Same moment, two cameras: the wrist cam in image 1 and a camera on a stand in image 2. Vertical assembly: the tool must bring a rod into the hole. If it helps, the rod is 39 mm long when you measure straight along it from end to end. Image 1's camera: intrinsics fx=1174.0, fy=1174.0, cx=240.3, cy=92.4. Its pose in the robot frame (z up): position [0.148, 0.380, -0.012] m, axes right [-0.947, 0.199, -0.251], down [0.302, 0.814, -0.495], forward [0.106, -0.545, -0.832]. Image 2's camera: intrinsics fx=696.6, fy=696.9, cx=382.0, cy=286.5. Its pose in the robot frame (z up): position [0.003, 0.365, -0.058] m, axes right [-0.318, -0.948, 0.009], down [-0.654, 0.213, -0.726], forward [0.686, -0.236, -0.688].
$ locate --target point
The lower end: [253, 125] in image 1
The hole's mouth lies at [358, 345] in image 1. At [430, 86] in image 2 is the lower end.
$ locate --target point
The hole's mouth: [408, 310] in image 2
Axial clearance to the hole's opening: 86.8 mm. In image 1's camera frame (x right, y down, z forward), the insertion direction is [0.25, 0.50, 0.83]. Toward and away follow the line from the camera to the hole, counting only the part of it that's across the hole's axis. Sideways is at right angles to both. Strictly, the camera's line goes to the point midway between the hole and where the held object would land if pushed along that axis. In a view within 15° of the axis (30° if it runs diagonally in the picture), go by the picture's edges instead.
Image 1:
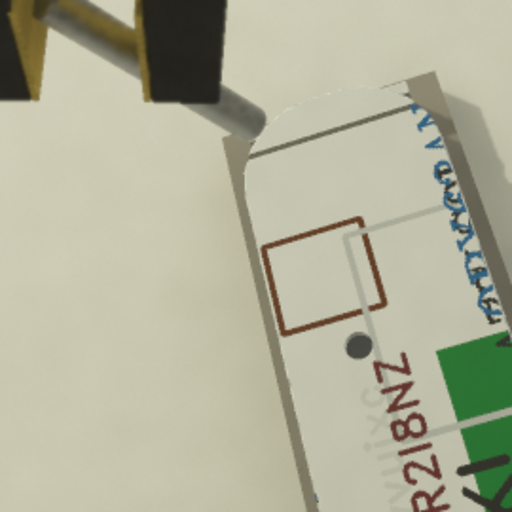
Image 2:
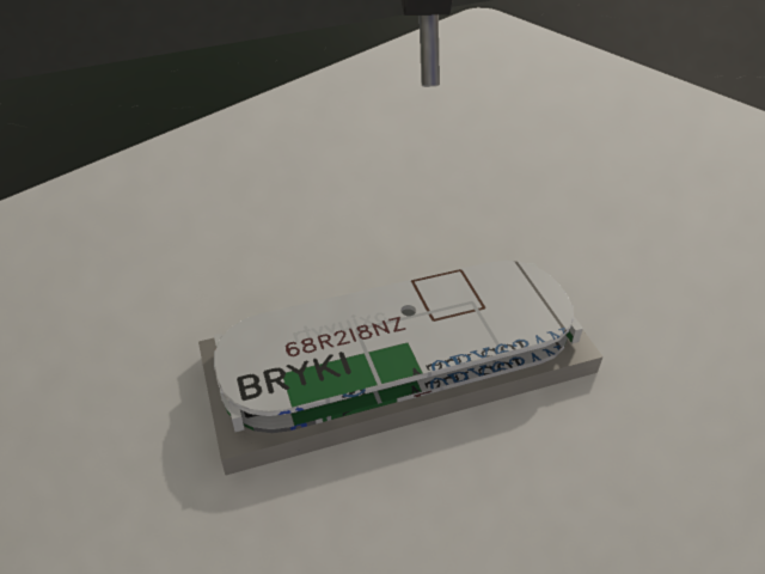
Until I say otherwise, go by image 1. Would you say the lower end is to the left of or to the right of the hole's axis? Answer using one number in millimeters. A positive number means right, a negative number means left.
1.4
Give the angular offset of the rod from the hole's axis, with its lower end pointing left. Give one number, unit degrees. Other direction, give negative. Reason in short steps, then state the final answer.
Lower end at [253, 125]
30 mm back along its center line: [100, 32]
If it were straight, that would be at [191, 3]
The difference has a component of 95.3 px left
At about 8.43 px/mm, that's 95.3 / 8.43 = 11.3 mm
Its rear end leans asin(11.3 / 30) = 22° that way, so its lower end points right
Answer: -22
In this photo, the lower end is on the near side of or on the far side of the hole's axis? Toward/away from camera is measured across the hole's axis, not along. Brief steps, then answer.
Image 1: lower end at [253, 125], hole at [358, 345]
Image 2: lower end at [430, 86], hole at [408, 310]
Let g be the gap along the axis, d the offset away from image 1's camera, and s the offset to the right in image 1
s ≈ 1.4 mm
In image 1 it looks 32.8 mm out along the axis: 0.35 g + 0.94 d - 0.01 s = 32.8
In image 2 it looks 61.3 mm out along the axis: 0.7 g + 0.4 d - 0.59 s = 61.3
Solving: g = 87.4 mm, d = 2.4 mm
Answer: Far side
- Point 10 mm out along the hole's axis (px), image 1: [349, 329]
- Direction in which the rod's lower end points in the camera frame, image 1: [0.62, 0.39, 0.68]
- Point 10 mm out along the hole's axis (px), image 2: [409, 290]
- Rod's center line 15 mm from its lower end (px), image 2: [429, 27]
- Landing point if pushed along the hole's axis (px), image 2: [417, 310]
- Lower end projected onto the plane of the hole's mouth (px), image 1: [358, 330]
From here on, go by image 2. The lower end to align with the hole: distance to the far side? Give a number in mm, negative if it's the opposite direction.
-0.4
